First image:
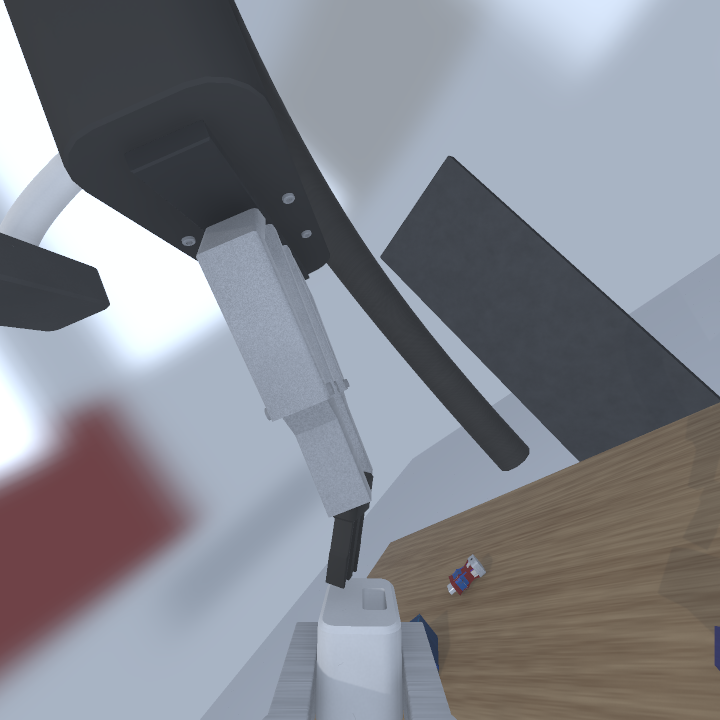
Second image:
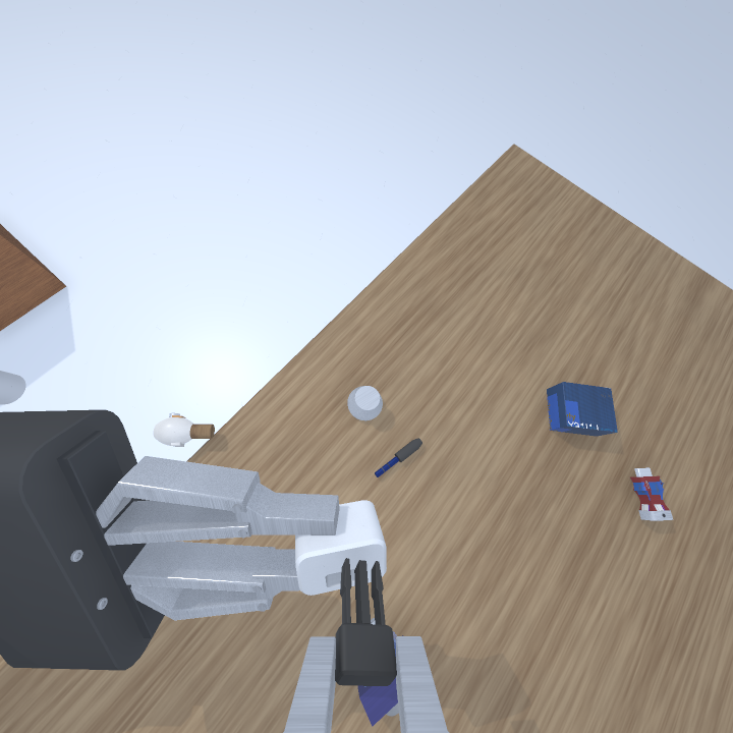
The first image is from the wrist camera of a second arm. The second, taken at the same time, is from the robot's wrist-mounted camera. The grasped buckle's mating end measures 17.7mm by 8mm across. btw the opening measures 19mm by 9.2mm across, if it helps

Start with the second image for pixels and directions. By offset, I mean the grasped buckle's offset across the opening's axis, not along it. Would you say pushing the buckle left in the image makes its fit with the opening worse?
No
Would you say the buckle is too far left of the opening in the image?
No
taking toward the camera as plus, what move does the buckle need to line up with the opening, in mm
-12.7 mm
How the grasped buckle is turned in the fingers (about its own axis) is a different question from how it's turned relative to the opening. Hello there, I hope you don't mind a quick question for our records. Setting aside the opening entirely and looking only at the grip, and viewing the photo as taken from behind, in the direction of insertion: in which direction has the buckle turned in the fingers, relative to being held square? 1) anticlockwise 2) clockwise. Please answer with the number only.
2
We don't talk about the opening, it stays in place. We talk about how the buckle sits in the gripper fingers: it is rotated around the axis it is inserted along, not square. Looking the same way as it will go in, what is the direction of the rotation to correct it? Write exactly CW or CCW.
CCW
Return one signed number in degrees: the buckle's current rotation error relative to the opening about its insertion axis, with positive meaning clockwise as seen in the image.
17.3
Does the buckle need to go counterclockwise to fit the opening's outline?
Yes
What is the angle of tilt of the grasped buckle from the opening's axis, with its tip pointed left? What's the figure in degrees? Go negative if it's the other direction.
-8.4
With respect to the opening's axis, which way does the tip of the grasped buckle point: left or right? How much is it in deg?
right, 8.4 degrees
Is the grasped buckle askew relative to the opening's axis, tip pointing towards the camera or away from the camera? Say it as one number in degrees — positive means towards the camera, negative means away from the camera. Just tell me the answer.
7.5
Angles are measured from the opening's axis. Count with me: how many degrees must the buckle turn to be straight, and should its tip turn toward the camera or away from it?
7.5 degrees, away from the camera.
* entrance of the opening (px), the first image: (374, 598)
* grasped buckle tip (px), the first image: (341, 576)
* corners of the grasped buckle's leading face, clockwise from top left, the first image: (340, 564), (356, 570), (343, 588), (325, 582)
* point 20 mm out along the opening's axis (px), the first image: (373, 542)
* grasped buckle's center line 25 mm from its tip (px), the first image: (350, 514)
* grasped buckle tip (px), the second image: (360, 564)
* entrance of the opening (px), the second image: (345, 577)
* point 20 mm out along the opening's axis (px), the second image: (352, 620)
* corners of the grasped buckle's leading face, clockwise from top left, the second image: (345, 558), (379, 561), (374, 571), (341, 567)
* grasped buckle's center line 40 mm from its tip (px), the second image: (366, 676)
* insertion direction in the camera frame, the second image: [-0.20, -0.37, 0.91]
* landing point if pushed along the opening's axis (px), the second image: (358, 555)
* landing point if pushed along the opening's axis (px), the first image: (341, 589)
